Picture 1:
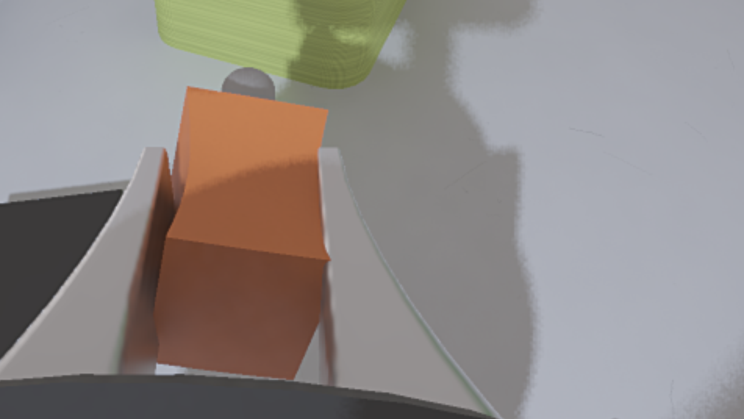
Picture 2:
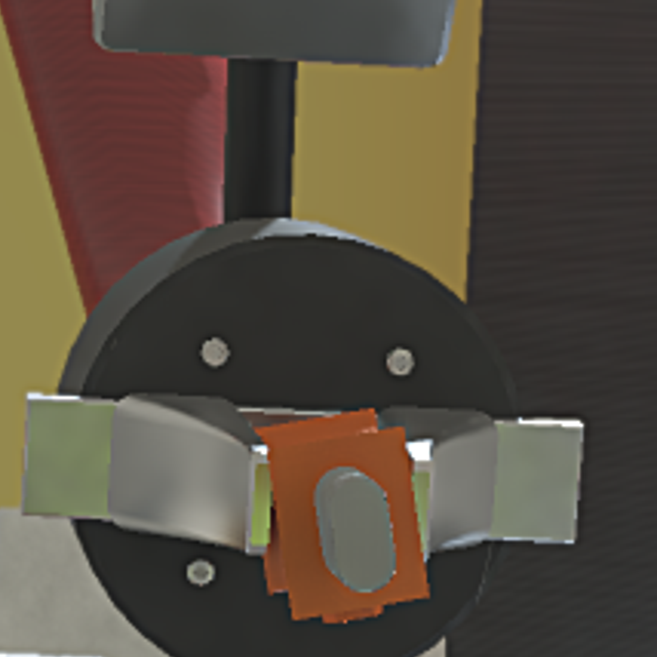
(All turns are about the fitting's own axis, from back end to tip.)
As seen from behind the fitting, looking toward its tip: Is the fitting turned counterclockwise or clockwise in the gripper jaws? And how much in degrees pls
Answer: clockwise, 13°
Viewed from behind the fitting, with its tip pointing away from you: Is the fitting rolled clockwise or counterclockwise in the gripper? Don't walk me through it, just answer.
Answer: clockwise
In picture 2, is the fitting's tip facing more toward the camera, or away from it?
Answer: toward
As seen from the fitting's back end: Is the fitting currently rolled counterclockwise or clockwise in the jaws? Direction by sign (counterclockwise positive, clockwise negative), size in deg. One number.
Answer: -13
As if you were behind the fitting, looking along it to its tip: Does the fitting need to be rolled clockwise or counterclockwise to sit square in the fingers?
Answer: counterclockwise
